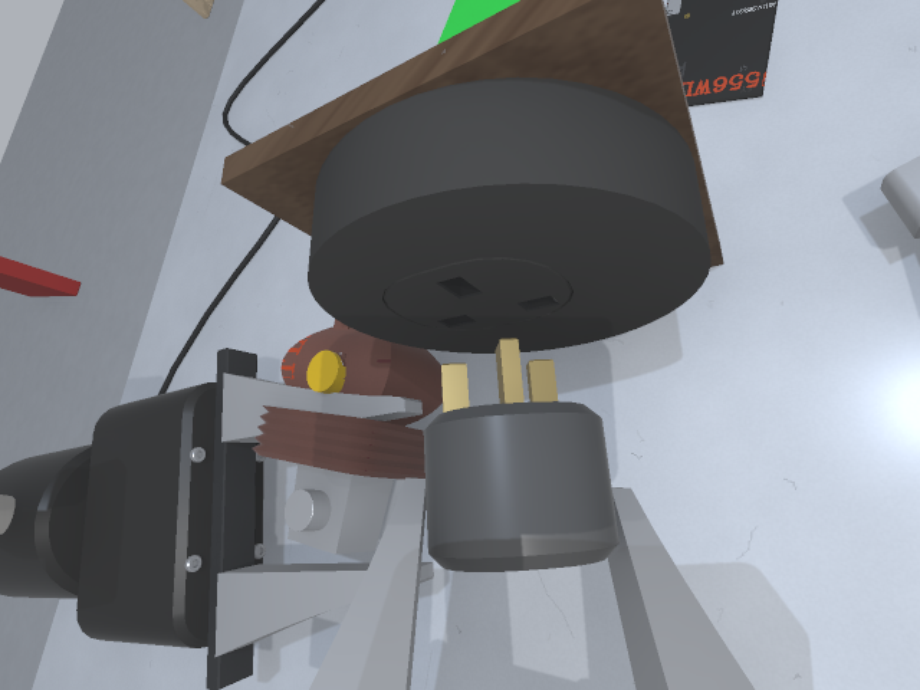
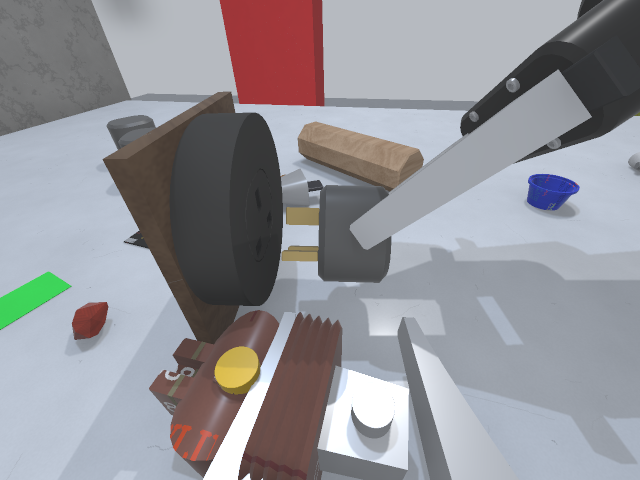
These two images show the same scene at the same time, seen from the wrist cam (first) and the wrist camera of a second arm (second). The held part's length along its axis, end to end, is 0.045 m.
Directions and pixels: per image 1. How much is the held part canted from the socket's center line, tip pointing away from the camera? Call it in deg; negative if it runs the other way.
-1
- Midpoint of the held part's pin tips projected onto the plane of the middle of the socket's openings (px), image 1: [500, 313]
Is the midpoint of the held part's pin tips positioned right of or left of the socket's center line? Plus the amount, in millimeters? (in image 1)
Right, 5.4 mm
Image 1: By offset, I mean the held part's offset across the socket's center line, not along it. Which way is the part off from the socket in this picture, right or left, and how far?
Right, 5.4 mm
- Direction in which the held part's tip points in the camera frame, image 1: [-0.06, -0.96, 0.28]
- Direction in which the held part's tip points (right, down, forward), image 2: [-1.00, -0.03, 0.02]
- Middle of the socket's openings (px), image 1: [477, 299]
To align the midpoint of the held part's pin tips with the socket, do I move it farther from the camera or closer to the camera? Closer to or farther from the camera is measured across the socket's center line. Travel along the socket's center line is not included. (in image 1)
Closer
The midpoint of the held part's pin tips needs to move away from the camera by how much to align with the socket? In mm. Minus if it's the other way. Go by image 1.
-8.5
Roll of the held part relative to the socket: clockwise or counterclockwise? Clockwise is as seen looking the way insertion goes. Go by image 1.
Clockwise
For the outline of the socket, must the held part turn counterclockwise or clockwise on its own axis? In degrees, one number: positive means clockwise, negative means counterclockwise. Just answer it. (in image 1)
-34
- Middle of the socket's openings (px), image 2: [261, 214]
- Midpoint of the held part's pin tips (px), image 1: [501, 352]
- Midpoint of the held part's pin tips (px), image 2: [286, 232]
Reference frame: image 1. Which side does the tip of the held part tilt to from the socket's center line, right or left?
Left
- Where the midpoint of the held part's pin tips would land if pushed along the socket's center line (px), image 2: [265, 231]
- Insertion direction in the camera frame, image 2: [-1.00, -0.01, 0.07]
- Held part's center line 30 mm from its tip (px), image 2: [350, 233]
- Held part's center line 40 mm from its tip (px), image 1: [516, 531]
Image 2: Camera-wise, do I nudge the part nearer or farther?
nearer
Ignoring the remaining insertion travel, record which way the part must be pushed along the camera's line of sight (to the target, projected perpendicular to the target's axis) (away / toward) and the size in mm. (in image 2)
Toward, 6.4 mm
